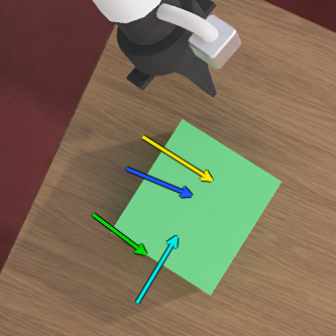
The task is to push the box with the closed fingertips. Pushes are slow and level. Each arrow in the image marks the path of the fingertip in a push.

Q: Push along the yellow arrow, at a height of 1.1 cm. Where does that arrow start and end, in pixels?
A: From [143, 137] to [210, 179]

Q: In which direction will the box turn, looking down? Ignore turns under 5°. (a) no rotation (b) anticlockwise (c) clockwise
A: c
